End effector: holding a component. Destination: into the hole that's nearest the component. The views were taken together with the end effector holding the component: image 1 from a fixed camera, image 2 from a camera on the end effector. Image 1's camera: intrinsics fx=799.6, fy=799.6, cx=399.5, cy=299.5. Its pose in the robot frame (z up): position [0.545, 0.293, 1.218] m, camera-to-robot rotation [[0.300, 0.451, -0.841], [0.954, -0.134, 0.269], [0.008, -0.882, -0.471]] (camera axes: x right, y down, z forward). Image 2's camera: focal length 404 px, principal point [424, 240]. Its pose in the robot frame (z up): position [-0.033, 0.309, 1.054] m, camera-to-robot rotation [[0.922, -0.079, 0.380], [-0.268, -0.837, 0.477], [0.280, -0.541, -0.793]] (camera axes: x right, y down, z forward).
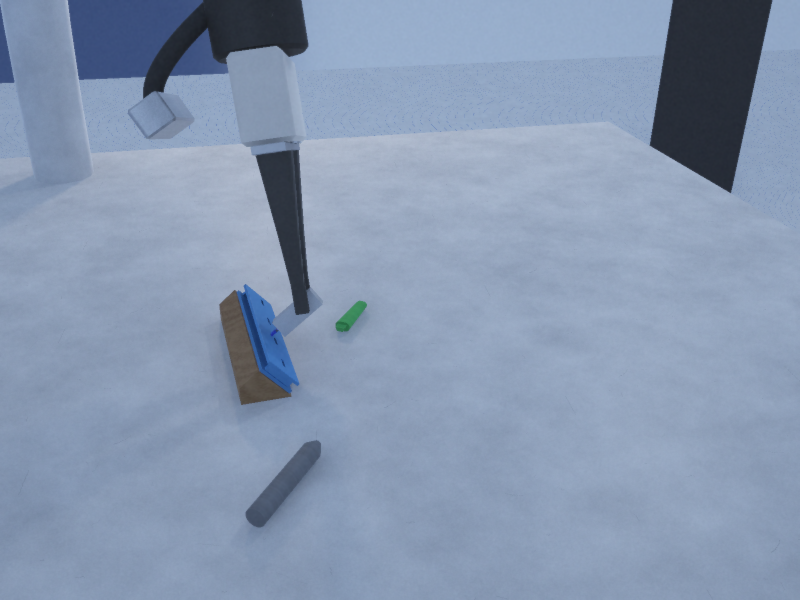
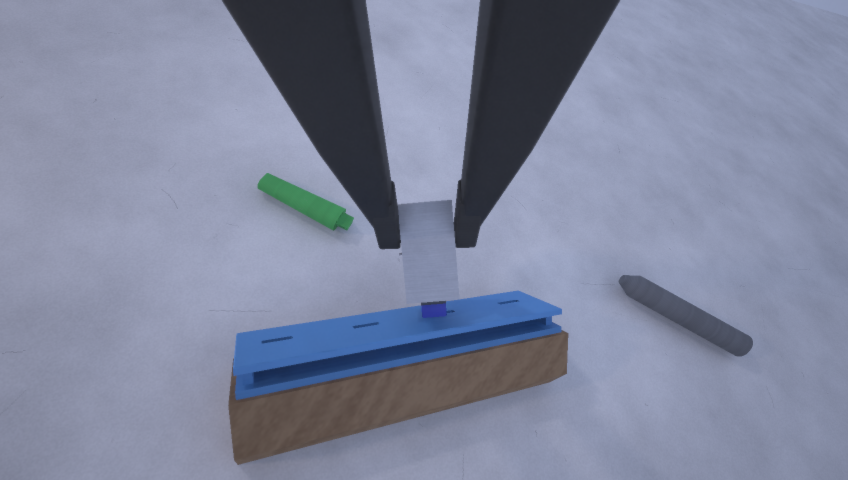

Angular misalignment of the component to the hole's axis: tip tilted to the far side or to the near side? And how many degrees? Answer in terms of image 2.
near side, 3°
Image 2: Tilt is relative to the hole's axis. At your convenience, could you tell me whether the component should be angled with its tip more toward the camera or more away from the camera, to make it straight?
Away
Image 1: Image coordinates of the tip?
[271, 334]
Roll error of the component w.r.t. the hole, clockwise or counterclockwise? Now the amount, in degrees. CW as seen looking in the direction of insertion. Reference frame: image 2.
clockwise, 23°
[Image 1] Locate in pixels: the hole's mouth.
[275, 341]
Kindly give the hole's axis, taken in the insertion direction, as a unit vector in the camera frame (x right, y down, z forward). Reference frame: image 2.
[0.02, 0.99, 0.16]
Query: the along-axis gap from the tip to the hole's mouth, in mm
0.5 mm
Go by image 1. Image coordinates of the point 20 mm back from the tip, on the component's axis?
[291, 316]
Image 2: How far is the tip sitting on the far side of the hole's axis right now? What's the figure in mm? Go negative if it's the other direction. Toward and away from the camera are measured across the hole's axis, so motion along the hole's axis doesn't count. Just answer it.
-5.5
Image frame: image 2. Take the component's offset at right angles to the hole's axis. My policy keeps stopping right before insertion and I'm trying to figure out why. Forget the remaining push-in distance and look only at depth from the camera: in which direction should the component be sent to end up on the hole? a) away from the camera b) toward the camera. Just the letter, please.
a
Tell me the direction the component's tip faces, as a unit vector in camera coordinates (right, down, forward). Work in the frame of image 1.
[-0.76, 0.65, 0.03]
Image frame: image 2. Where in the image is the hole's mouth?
[442, 312]
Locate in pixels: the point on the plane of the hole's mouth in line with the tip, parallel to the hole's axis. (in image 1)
[271, 334]
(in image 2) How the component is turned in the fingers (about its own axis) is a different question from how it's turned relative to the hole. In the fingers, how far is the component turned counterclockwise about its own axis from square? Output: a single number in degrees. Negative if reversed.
0
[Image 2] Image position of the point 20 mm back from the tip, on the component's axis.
[430, 265]
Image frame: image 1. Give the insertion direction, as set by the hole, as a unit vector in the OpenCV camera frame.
[-0.73, 0.68, 0.11]
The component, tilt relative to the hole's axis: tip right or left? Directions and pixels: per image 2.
right
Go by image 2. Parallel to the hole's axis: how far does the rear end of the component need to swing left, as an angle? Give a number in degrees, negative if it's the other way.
-4
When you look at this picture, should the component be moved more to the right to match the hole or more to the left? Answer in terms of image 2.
right
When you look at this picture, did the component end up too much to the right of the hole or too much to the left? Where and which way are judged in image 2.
left
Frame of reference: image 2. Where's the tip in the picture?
[434, 316]
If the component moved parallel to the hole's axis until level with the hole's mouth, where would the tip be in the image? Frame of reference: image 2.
[434, 317]
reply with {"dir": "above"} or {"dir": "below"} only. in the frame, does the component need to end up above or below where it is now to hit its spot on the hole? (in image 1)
{"dir": "below"}
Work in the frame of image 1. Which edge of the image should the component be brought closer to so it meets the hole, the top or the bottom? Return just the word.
bottom
